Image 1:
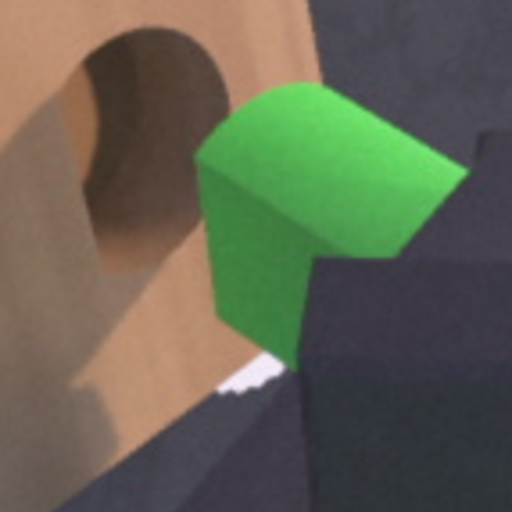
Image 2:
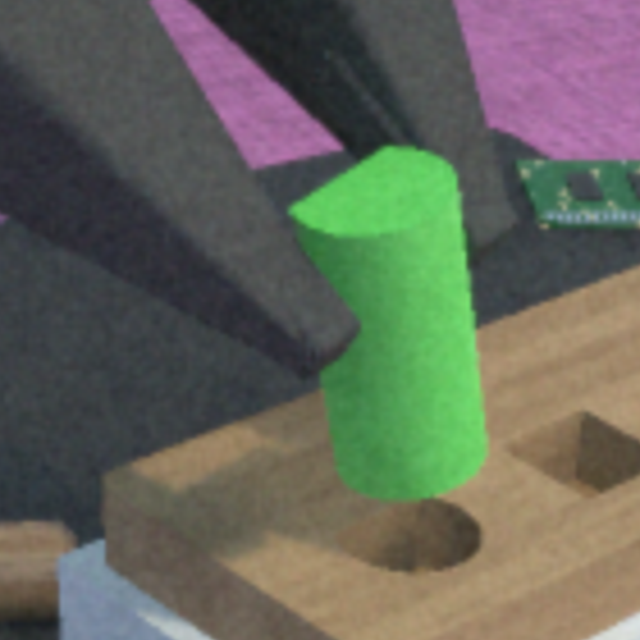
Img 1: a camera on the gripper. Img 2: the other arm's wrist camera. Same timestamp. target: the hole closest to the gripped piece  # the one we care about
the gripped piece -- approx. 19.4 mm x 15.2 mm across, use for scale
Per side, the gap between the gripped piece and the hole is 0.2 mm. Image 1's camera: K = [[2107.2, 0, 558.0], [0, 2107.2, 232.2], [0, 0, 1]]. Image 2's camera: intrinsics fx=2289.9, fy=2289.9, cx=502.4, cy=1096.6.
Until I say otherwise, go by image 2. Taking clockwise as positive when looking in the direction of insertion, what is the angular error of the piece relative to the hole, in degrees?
-3°
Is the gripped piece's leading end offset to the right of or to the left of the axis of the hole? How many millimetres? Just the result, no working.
0 mm
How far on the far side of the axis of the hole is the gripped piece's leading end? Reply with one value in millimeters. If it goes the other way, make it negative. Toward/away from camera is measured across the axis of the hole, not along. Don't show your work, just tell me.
-2
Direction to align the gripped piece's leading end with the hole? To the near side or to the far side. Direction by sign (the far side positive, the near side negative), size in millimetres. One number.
2
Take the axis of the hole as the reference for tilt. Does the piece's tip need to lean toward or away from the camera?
It needs to lean toward the camera.
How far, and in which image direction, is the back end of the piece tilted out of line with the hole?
10° to the left
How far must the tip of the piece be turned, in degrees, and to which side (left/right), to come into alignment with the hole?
10 degrees, left
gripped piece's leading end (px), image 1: [262, 202]
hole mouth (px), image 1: [137, 152]
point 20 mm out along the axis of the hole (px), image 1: [327, 222]
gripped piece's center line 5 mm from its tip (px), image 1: [309, 232]
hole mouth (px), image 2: [408, 531]
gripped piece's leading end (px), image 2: [411, 454]
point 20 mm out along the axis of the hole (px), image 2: [417, 390]
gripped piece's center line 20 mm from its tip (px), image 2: [390, 312]
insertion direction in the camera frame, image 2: [-0.08, 0.71, 0.70]
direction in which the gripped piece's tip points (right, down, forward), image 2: [0.09, 0.64, 0.77]
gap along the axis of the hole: 12 mm
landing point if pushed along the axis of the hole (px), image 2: [406, 538]
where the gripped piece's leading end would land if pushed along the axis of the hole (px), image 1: [150, 161]
